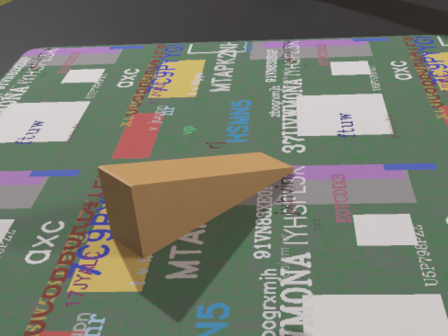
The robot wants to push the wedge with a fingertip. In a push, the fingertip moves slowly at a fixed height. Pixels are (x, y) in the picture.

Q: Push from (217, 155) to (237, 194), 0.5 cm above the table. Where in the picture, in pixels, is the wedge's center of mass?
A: (183, 192)

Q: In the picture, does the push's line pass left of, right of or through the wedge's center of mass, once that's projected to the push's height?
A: Right of it

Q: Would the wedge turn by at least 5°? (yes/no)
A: yes
